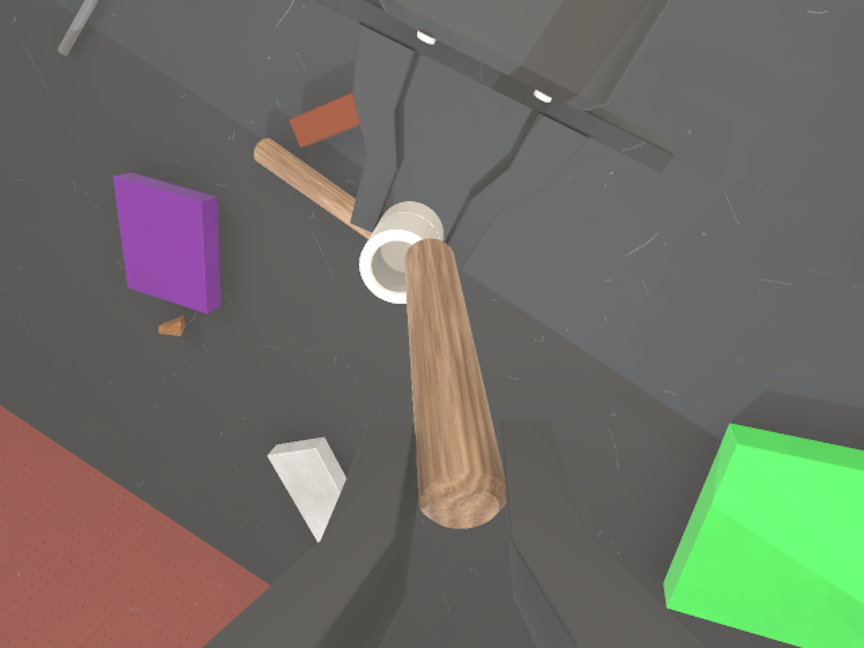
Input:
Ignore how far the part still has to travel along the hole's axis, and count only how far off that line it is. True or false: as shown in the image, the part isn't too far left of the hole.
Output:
True
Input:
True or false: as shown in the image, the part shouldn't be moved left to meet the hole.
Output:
False
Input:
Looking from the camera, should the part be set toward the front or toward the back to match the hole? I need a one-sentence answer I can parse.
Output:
It should be set toward the back.
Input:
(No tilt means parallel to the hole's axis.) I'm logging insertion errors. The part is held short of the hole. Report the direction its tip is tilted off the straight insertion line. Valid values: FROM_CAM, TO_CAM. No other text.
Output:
TO_CAM
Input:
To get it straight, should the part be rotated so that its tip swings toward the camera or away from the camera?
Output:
Away from the camera
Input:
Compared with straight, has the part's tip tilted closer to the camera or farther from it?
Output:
Closer to the camera.
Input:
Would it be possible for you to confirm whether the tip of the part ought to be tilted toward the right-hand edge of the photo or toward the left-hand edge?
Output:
It ought to be tilted toward the right-hand edge.
